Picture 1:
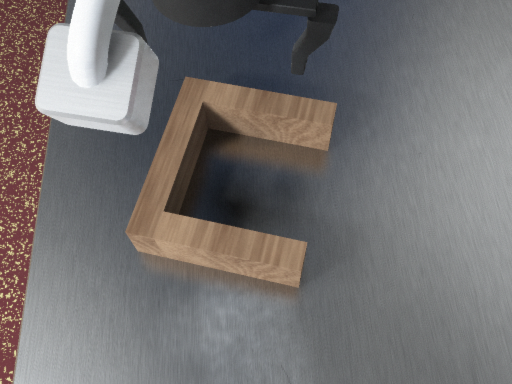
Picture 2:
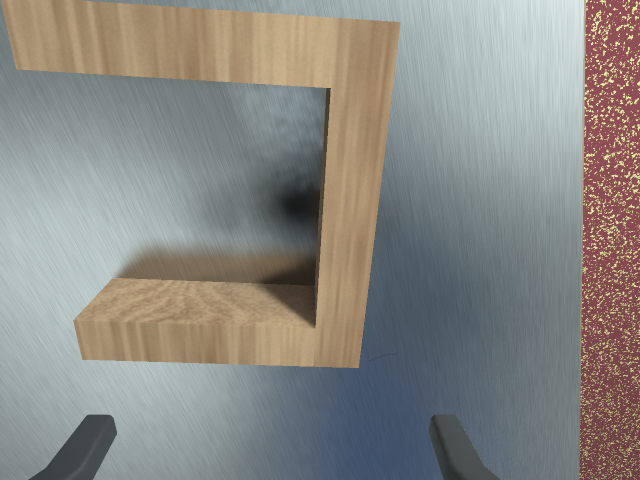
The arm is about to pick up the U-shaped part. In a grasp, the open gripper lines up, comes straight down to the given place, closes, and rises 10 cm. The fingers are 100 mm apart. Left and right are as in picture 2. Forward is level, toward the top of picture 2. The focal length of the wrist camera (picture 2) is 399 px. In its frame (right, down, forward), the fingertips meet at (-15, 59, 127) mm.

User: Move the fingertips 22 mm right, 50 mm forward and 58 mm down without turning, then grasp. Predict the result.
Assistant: It's held firmly, and lifts cleanly.
